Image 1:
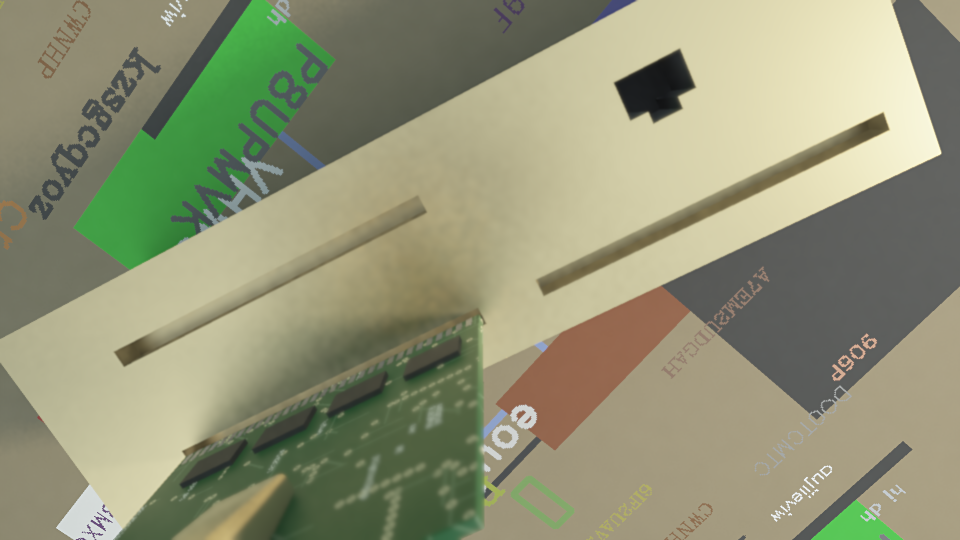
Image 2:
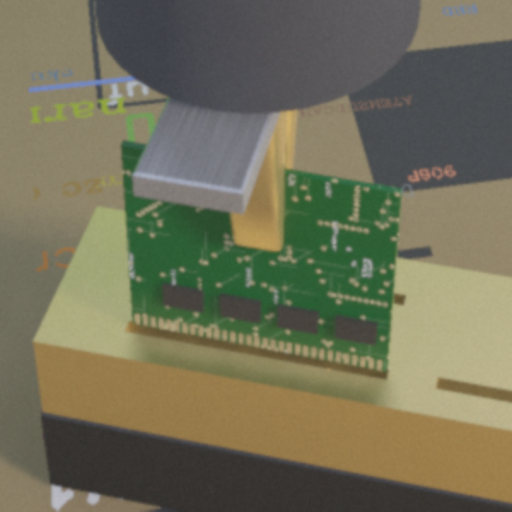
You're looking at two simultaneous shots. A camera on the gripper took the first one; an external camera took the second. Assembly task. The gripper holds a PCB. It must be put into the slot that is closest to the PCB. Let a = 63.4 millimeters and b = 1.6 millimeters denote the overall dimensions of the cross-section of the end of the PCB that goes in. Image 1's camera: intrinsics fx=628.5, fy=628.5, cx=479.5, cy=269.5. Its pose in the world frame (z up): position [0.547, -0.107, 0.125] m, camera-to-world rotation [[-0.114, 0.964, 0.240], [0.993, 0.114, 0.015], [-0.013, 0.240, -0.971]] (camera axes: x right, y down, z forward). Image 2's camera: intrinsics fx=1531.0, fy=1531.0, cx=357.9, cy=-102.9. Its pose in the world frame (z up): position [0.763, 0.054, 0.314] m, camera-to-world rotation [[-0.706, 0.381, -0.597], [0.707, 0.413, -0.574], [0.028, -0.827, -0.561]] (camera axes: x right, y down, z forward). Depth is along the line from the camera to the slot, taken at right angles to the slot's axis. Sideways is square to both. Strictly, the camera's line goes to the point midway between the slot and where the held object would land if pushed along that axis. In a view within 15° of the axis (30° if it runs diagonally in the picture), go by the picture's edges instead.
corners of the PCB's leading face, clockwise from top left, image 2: [138, 319], [383, 366], [382, 371], [136, 324]
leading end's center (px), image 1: [330, 390]
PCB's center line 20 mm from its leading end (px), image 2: [259, 288]
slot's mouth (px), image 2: [255, 349]

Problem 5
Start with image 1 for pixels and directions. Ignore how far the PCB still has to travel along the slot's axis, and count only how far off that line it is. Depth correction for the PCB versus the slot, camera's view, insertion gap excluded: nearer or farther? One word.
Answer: farther
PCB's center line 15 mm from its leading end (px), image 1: [309, 428]
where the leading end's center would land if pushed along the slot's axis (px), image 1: [332, 386]
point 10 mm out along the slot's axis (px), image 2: [255, 322]

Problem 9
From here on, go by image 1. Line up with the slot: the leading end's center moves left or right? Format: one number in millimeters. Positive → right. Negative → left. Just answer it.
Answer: -0.3

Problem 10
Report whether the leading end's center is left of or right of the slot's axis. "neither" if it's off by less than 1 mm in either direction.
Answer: neither
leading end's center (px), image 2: [259, 345]
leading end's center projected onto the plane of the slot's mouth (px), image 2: [259, 349]
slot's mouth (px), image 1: [329, 389]
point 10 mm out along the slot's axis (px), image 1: [315, 413]
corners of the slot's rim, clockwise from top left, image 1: [181, 450], [477, 307], [486, 323], [191, 465]
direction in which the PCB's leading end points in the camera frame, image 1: [0.00, -0.24, 0.97]
